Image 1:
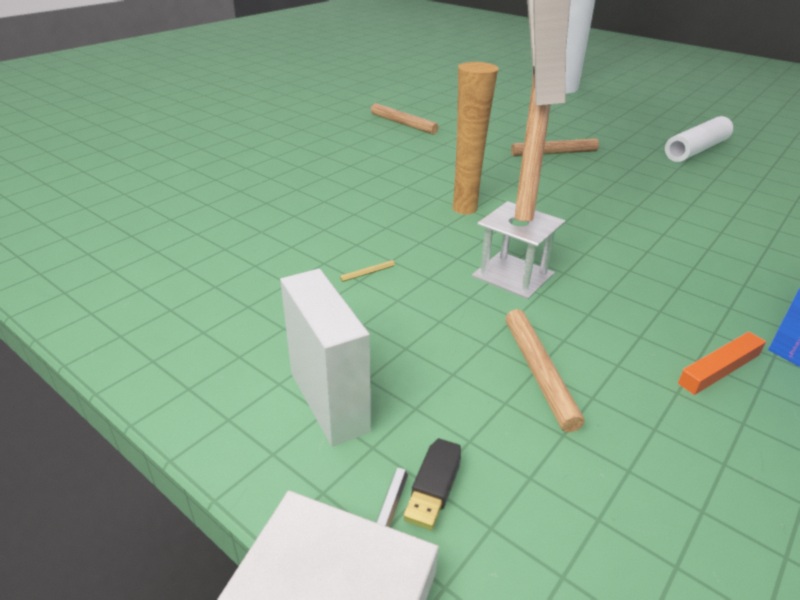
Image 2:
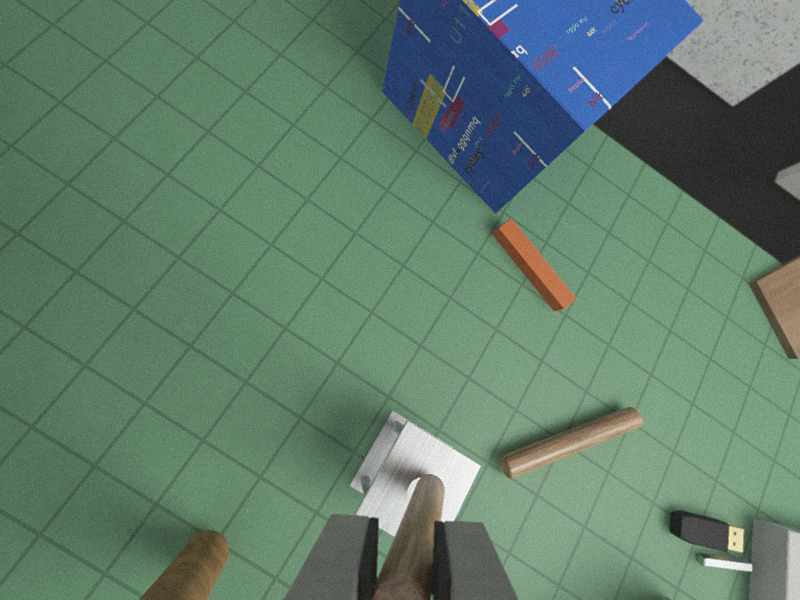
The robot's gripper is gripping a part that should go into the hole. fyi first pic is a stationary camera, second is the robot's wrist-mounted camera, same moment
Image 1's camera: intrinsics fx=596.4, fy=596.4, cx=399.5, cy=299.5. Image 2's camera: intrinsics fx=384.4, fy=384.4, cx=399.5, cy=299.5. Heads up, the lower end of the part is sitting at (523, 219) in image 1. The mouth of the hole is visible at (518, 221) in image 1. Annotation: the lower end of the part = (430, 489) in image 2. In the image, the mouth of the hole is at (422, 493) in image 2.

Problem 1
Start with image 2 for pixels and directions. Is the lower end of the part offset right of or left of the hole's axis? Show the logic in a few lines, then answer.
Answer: Leading end at (430, 489), hole at (422, 493)
Gap along the axis ≈ 2.9 mm
Pushed straight in, it lands at (428, 487)
Its miss has a component of 6.2 px right
Scale that way ≈ 2.41 px/mm
Offset = 6.2 / 2.41 = 2.6 mm
Answer: Right
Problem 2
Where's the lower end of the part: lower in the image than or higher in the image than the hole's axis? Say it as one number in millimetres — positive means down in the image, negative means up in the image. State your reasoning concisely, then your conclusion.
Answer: Leading end at (430, 489), hole at (422, 493)
Gap along the axis ≈ 2.9 mm
Pushed straight in, it lands at (428, 487)
Its miss has a component of 6.4 px up in the image
Scale that way ≈ 2.66 px/mm
Offset = 6.4 / 2.66 = 2.4 mm
Answer: -2.4
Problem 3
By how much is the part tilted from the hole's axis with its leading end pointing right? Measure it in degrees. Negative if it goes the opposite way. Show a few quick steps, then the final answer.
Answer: Leading end at (430, 489)
50 mm back along its center line: (416, 540)
If it were straight, that would be at (478, 544)
The difference has a component of 58.4 px left
At about 3.55 px/mm, that's 58.4 / 3.55 = 16.5 mm
Its rear end leans asin(16.5 / 50) = 19° that way, so its leading end points right
Answer: 19
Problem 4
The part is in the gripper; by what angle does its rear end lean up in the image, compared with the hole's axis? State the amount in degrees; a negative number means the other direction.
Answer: 1
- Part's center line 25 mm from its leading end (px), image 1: (529, 177)
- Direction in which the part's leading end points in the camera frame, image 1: [-0.08, 0.95, 0.30]
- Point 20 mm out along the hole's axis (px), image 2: (436, 511)
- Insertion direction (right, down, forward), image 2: [-0.18, 0.17, 0.97]
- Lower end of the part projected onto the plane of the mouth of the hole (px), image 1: (523, 223)
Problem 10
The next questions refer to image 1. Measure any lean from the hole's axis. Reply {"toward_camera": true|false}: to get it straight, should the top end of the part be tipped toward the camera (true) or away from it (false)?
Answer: {"toward_camera": true}
